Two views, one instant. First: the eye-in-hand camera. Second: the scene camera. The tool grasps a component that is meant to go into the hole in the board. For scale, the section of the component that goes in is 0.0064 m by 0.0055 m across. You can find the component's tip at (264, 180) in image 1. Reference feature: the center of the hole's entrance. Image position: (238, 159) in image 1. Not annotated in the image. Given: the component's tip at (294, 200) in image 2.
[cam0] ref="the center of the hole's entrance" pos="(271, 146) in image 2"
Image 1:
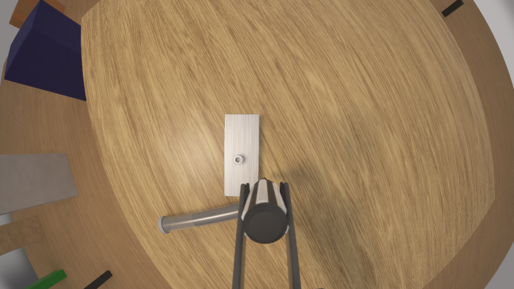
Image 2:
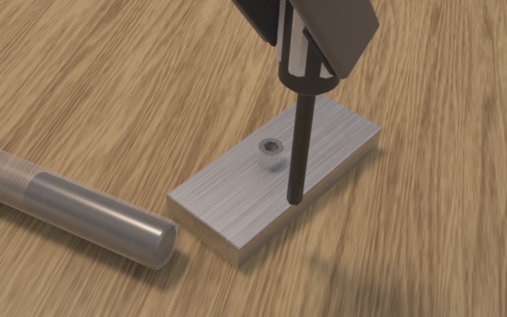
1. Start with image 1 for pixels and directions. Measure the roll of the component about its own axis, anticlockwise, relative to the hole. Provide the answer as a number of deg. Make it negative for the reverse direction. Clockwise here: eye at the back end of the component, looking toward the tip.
2

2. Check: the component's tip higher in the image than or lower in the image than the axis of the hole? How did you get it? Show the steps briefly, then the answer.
Tip at (264, 180), hole at (238, 159)
Gap along the axis ≈ 5.8 mm
Pushed straight in, it lands at (264, 179)
Its miss has a component of 19.3 px toward the bottom of the picture
Scale that way ≈ 0.85 px/mm
Offset = 19.3 / 0.85 = 22.7 mm
Answer: Lower

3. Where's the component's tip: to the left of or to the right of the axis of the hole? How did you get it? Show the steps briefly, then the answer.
Tip at (264, 180), hole at (238, 159)
Gap along the axis ≈ 5.8 mm
Pushed straight in, it lands at (264, 179)
Its miss has a component of 26.4 px to the right
Scale that way ≈ 0.86 px/mm
Offset = 26.4 / 0.86 = 30.7 mm
Answer: Right

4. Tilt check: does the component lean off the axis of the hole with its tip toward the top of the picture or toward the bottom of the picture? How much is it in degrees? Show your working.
Tip at (264, 180)
50 mm back along its center line: (264, 188)
If it were straight, that would be at (265, 189)
The difference has a component of 0.7 px toward the top of the picture
At about 1.1 px/mm, that's 0.7 / 1.1 = 0.6 mm
Its back end leans asin(0.6 / 50) = 1° that way, so its tip points toward the bottom of the picture
Answer: Down, 1 degree
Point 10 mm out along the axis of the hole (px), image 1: (236, 160)
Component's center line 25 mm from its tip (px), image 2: (299, 155)
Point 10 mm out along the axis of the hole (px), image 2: (272, 129)
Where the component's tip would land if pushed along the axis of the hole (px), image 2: (292, 210)
